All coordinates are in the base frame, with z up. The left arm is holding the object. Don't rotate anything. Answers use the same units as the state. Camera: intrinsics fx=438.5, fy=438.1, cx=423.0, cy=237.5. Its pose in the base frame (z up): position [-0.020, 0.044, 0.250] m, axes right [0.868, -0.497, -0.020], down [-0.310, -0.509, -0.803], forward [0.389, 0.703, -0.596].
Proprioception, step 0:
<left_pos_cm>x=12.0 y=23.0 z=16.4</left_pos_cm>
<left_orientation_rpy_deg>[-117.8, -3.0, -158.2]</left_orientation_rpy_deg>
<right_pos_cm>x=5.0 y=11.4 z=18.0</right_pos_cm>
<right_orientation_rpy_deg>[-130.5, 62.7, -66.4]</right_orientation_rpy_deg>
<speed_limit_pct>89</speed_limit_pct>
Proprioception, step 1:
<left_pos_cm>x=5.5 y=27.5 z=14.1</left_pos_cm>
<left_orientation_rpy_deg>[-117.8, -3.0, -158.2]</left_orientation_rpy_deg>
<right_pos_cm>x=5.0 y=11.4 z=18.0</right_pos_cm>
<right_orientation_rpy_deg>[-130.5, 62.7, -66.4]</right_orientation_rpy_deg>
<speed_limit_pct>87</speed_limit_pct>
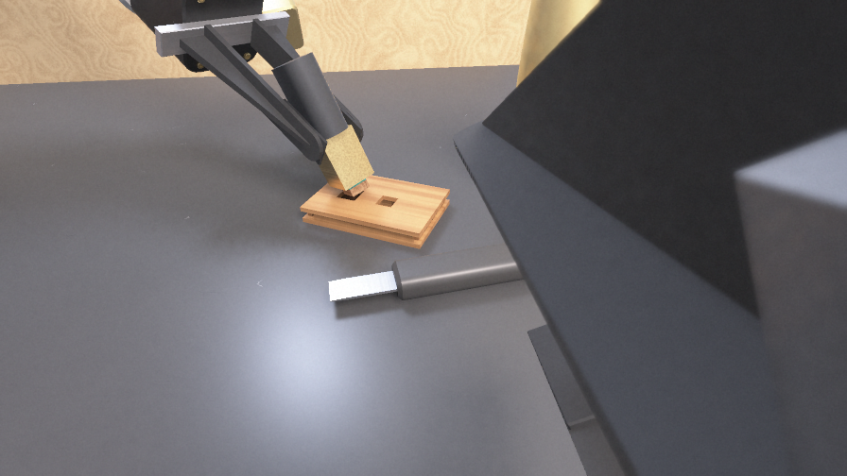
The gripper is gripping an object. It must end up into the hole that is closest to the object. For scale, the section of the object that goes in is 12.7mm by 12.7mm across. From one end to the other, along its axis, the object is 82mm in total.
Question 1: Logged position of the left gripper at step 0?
x=12.0 y=23.0 z=16.4
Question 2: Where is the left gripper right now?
x=5.5 y=27.5 z=14.1
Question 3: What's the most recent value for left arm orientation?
[-117.8, -3.0, -158.2]
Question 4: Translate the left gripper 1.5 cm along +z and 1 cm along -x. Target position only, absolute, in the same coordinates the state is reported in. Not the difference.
x=4.5 y=27.5 z=15.6
